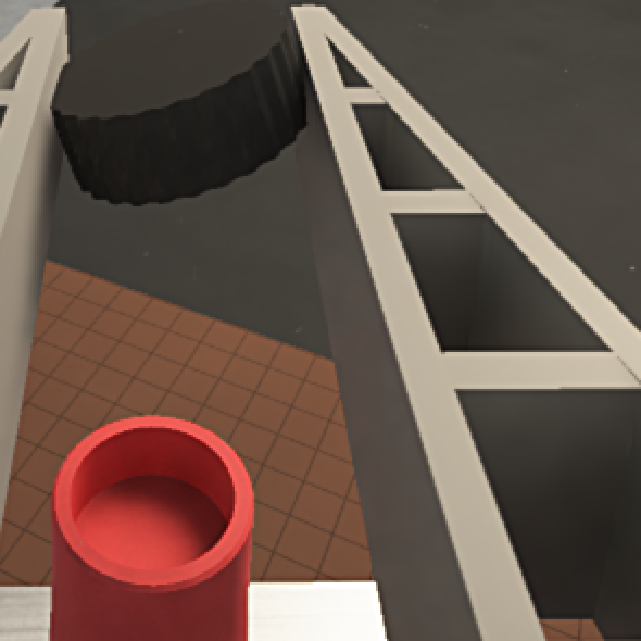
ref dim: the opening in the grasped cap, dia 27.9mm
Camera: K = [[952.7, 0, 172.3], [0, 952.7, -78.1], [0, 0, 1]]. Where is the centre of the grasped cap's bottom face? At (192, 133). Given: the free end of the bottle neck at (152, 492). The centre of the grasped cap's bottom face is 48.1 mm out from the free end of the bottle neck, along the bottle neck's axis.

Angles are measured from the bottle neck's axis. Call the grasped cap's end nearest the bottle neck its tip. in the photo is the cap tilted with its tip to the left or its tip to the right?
right

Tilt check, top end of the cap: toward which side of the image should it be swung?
Right

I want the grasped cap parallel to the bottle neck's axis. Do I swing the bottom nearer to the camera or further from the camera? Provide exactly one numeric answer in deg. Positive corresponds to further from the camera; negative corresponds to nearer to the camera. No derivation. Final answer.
2.7

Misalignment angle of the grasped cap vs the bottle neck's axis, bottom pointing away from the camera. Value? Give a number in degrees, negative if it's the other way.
-2.7

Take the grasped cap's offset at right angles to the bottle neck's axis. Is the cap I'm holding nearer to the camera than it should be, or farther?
It's farther than it should be.

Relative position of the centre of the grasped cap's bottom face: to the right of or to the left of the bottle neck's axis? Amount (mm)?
3.8 mm right

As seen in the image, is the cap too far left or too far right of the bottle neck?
Too far right

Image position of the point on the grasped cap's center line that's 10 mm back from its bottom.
(168, 64)

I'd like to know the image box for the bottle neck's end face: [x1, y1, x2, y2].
[55, 416, 249, 584]

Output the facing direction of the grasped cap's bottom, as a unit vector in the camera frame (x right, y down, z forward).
[0.30, 0.93, 0.23]

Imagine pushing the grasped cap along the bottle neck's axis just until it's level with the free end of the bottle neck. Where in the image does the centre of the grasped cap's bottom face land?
(181, 428)

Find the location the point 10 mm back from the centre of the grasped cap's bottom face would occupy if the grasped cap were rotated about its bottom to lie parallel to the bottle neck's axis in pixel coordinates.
(194, 63)

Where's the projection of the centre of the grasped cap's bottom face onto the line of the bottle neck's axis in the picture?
(160, 177)
